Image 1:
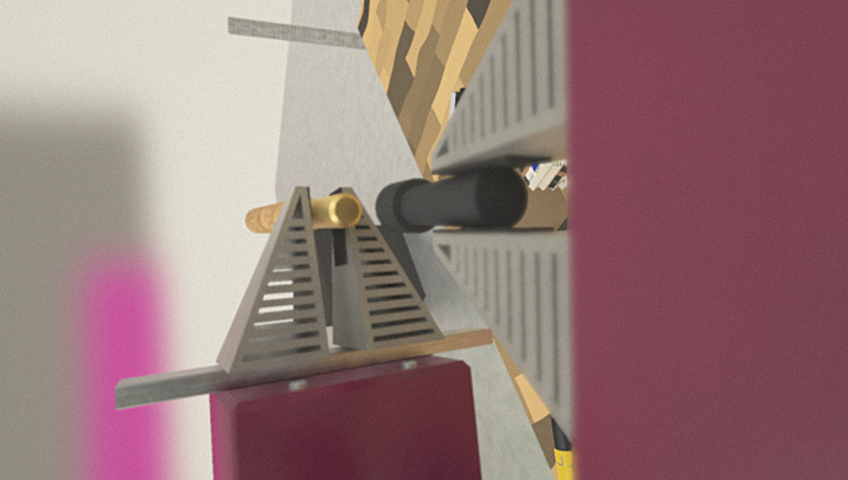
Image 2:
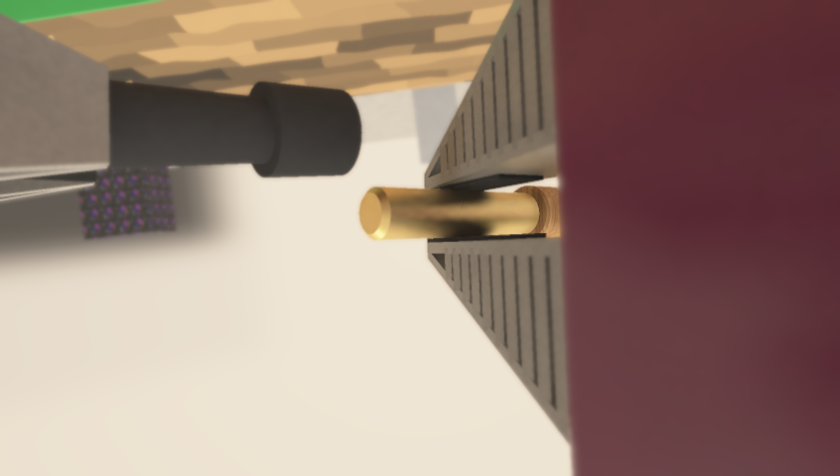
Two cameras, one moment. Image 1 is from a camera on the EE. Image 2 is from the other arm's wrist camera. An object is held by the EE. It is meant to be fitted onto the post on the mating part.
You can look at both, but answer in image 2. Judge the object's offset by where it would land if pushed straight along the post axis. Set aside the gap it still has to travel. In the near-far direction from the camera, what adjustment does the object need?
Move it nearer the camera.

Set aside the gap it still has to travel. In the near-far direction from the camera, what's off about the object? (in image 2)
It's too far from the camera.

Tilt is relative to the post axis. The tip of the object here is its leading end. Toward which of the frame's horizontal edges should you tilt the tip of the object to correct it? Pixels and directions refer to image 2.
Toward the bottom edge

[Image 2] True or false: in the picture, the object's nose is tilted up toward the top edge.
True

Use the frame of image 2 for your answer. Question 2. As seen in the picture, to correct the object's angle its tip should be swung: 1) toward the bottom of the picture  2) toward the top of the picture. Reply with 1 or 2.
1

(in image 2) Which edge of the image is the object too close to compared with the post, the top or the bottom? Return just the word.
top

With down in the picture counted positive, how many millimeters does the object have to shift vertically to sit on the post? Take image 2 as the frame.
14 mm

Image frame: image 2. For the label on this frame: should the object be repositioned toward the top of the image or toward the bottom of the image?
Bottom
